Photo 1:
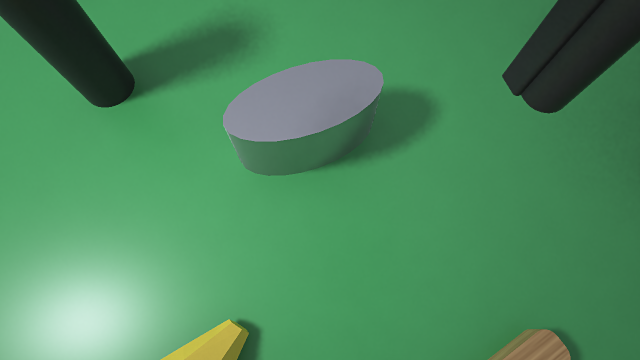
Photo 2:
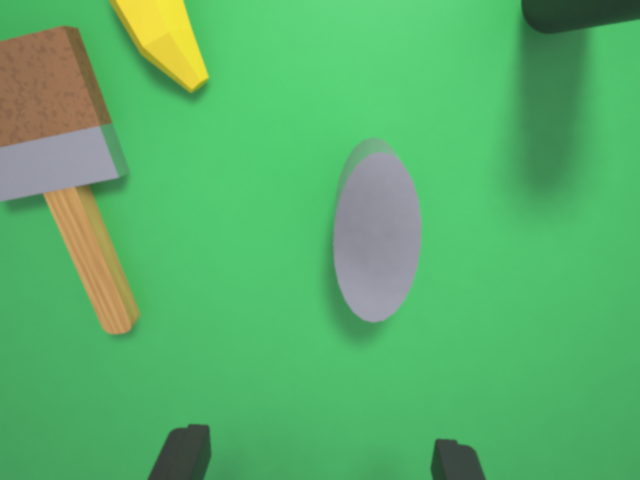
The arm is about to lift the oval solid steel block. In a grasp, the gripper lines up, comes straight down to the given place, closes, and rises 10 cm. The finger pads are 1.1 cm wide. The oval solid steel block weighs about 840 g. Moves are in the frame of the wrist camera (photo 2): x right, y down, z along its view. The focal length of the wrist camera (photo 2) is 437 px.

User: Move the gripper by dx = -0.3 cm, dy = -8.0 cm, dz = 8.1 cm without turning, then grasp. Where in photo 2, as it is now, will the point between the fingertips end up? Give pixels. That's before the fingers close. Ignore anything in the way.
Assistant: (315, 217)

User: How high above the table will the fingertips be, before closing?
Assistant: 1.2 cm

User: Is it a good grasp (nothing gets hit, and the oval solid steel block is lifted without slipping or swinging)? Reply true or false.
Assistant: false
